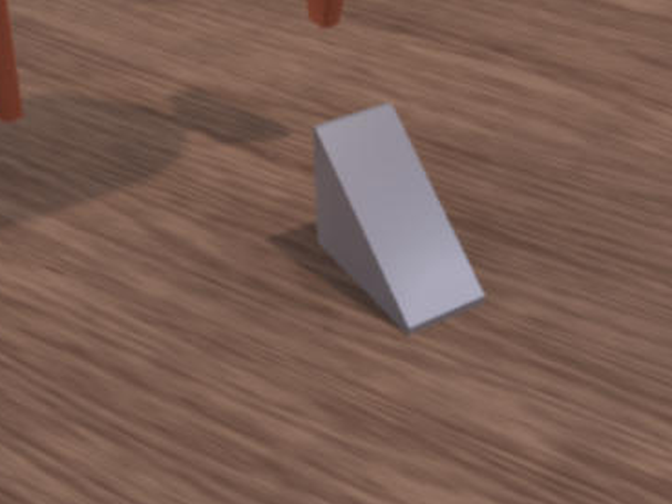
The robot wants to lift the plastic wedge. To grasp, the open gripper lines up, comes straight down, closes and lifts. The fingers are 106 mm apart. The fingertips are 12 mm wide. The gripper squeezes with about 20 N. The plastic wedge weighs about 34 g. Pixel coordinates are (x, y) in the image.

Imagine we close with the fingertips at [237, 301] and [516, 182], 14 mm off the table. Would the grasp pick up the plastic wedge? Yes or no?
Yes
